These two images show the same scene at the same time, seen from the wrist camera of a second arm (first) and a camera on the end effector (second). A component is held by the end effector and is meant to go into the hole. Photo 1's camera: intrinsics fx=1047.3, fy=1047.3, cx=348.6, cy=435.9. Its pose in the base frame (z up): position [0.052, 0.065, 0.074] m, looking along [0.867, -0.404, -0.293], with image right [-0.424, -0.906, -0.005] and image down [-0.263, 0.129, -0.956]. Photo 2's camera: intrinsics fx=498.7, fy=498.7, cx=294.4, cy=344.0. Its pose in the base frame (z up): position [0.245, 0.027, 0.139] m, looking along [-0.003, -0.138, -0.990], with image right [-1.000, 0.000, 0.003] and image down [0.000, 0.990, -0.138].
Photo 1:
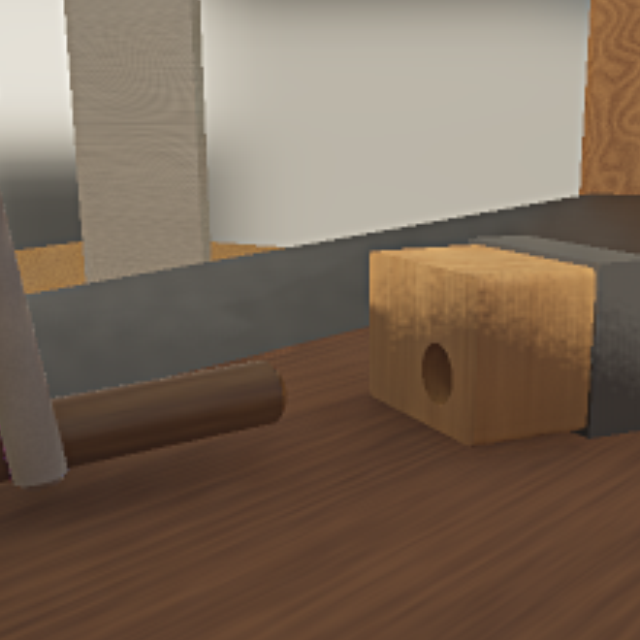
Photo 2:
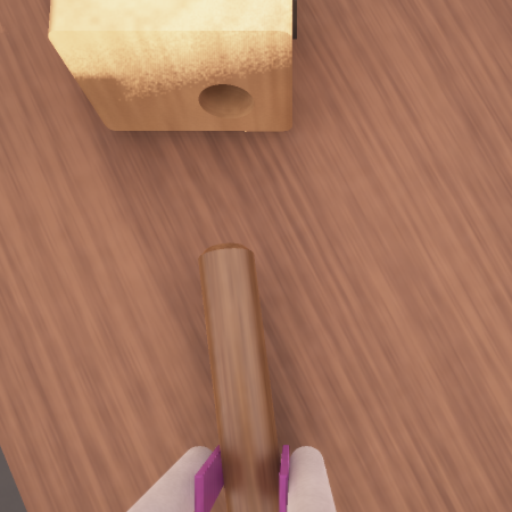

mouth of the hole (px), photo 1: (436, 374)
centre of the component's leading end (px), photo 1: (275, 390)
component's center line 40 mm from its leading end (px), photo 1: (102, 424)
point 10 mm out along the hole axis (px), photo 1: (399, 378)
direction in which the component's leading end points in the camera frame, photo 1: [0.84, -0.20, 0.50]
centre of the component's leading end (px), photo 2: (225, 249)
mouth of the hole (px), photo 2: (226, 102)
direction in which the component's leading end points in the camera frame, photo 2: [-0.13, -0.99, 0.10]
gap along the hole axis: 41.4 mm
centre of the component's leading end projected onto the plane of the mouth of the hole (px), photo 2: (228, 100)
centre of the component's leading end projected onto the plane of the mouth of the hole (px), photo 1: (438, 371)

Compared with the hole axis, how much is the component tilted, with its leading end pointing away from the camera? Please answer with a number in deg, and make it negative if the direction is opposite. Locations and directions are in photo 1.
+6.7

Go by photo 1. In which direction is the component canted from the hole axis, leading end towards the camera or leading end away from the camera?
away

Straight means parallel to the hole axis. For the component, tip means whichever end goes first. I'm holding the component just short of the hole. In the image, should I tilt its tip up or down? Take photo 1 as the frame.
Down

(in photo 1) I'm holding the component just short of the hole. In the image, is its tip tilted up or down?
Up

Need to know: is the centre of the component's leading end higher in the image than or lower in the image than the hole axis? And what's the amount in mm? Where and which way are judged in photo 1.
higher, 0.7 mm

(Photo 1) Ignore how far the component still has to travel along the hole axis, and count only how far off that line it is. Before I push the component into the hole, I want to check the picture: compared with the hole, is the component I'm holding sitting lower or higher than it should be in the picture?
higher

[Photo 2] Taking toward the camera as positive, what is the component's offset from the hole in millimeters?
0.9 mm
